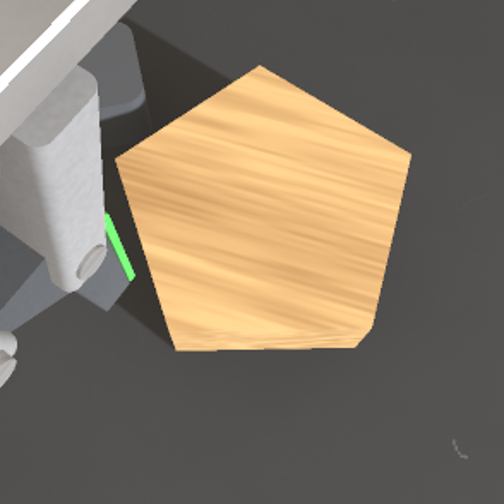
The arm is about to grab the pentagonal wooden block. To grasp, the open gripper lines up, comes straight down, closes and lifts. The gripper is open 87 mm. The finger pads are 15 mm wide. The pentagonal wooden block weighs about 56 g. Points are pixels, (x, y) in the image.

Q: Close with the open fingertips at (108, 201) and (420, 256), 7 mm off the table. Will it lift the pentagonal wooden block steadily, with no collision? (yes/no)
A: yes
